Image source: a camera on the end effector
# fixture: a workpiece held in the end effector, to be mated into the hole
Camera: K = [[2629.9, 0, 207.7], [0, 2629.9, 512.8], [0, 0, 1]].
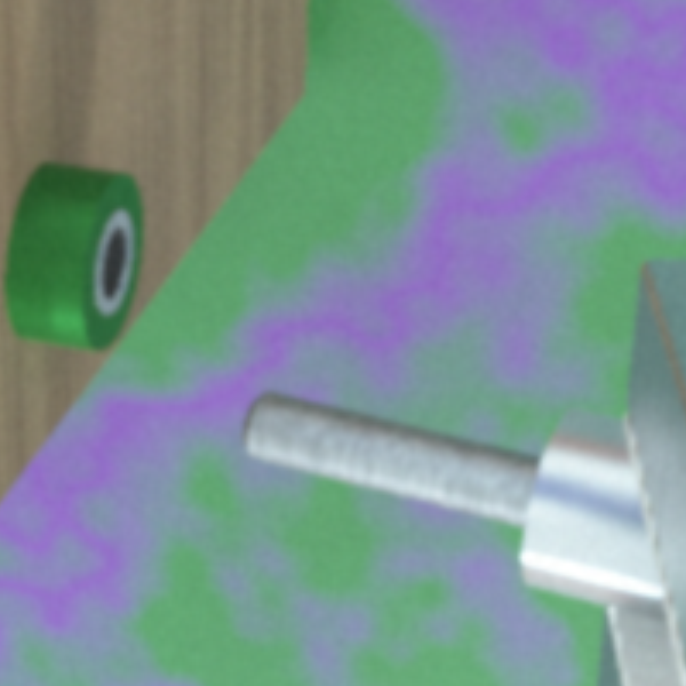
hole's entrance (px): x=114, y=262
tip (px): x=252, y=421
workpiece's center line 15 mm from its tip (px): x=500, y=483
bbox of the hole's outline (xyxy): [100, 225, 126, 300]
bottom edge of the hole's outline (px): x=107, y=300
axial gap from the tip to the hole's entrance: 10.1 mm
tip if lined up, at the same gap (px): x=278, y=288
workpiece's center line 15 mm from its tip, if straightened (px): x=507, y=465
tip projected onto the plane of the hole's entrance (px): x=87, y=393

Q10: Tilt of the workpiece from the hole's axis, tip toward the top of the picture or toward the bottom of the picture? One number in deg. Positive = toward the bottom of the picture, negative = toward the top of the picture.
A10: -4

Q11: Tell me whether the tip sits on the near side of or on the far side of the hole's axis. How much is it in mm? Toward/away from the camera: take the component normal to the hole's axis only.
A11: 0.9 mm to the near side

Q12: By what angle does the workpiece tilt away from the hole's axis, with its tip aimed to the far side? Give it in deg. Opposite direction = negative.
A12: 4
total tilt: 6°
